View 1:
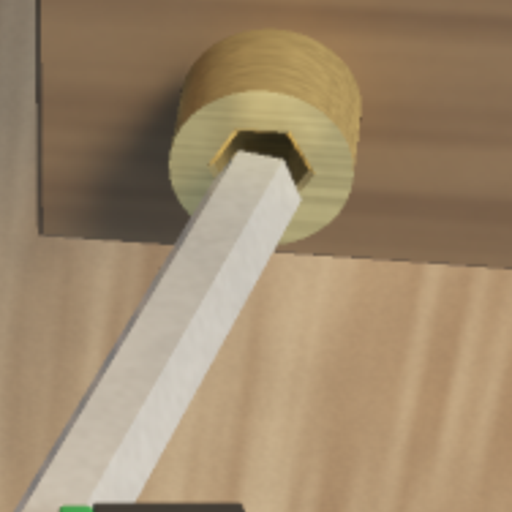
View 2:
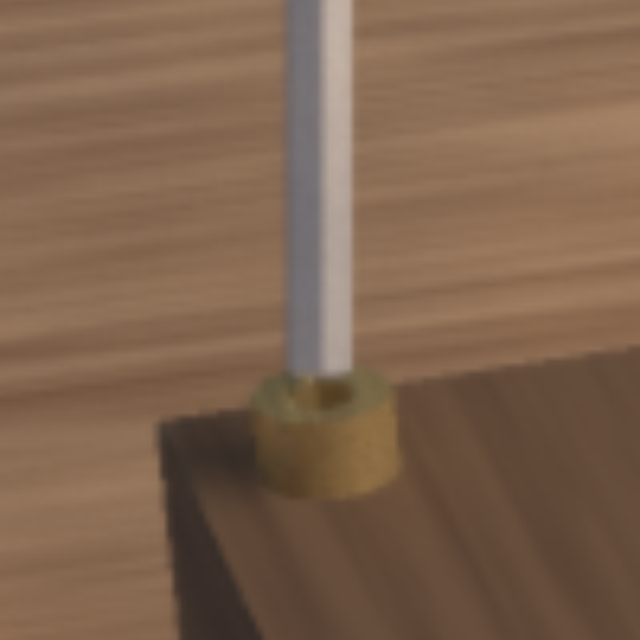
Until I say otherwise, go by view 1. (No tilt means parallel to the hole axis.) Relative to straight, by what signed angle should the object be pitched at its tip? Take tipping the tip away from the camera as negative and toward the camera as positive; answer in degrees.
+6°
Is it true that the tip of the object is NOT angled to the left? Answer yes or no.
yes
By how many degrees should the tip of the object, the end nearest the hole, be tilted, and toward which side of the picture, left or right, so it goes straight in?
11° to the left
